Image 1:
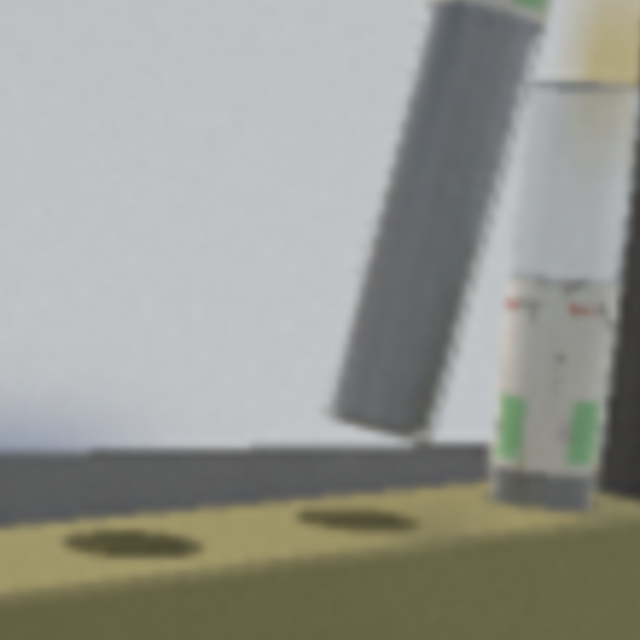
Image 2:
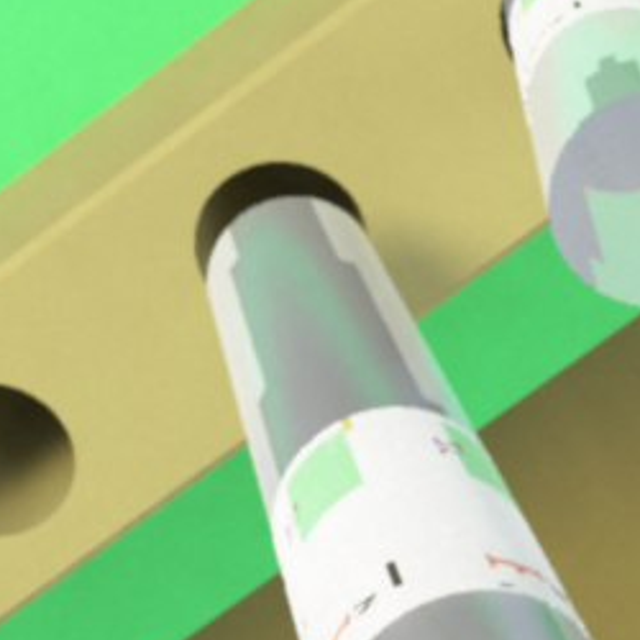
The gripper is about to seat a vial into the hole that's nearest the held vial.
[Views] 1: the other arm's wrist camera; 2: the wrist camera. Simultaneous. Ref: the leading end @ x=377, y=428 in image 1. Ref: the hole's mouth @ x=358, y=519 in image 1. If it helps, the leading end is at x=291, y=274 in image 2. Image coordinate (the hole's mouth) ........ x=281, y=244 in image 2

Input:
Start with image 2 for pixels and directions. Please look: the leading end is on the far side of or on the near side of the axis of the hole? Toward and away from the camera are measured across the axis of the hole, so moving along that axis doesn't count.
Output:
Near side
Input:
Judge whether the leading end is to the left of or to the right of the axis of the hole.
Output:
Right
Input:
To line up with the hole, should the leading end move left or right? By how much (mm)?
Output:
Left, 2 mm
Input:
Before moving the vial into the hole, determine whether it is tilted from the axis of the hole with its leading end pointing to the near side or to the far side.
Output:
Far side
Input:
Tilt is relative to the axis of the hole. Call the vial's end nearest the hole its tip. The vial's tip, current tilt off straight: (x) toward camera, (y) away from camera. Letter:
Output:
y
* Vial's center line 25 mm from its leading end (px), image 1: x=422, y=256
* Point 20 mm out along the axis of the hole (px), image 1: x=369, y=382
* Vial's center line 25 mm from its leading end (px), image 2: x=326, y=360
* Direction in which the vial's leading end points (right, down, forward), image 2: [-0.25, -0.27, 0.93]
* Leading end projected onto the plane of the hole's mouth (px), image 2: x=298, y=232
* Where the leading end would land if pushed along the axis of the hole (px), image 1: x=369, y=518
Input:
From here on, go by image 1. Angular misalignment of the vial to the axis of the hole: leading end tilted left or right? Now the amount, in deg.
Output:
Left, 10 degrees
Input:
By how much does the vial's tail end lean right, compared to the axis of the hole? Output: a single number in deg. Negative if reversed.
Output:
+10
